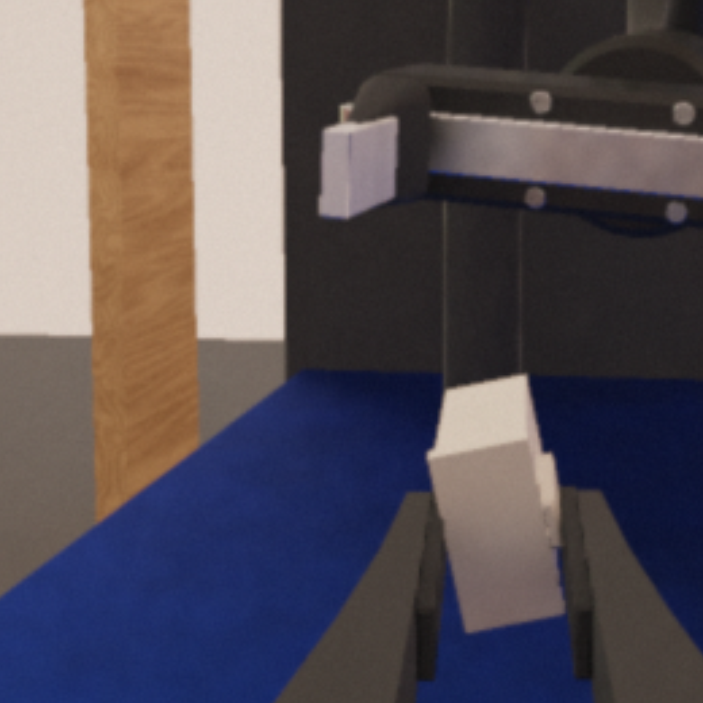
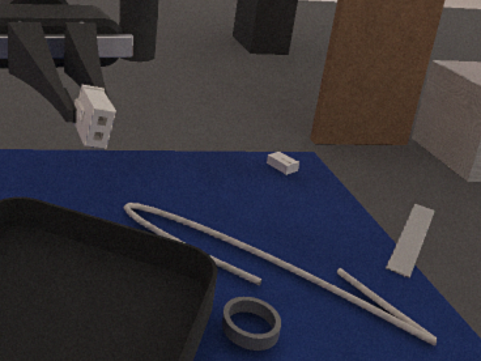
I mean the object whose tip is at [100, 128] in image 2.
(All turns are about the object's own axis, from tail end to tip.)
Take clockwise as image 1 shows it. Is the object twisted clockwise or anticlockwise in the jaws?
Anticlockwise

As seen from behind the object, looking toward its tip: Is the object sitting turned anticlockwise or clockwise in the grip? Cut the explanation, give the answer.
Anticlockwise
